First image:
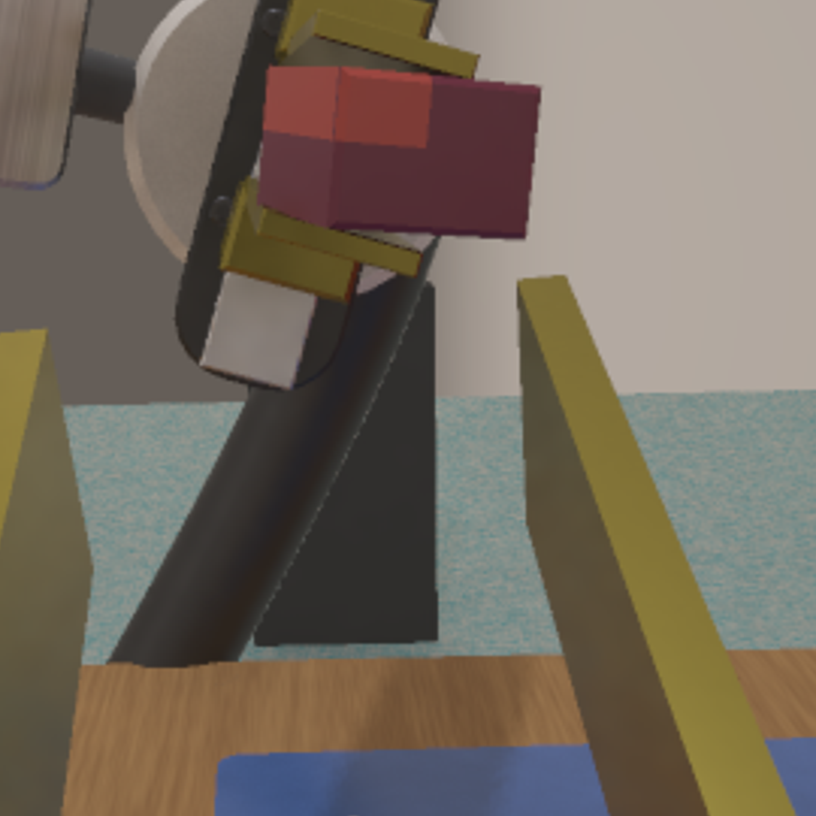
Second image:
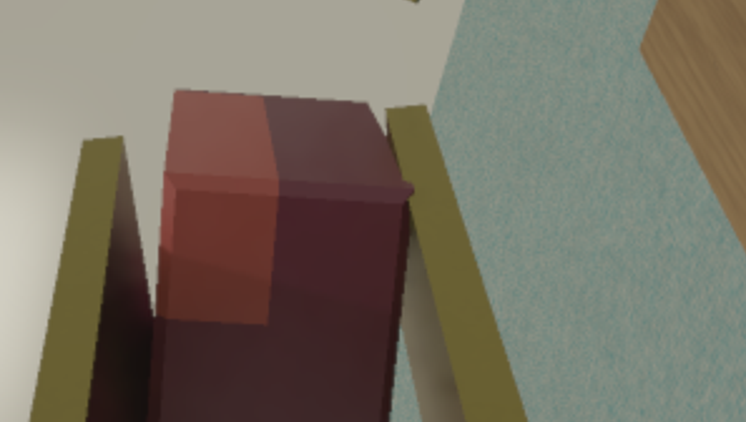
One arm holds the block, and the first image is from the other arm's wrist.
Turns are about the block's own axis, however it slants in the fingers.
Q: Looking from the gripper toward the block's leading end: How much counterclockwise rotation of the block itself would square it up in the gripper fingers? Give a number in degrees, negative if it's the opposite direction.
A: 11
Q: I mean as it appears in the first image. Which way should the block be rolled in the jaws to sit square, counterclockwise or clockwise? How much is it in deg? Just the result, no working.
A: Clockwise, 11 deg
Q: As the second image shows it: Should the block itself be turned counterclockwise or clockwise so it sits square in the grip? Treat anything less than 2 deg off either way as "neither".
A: Counterclockwise
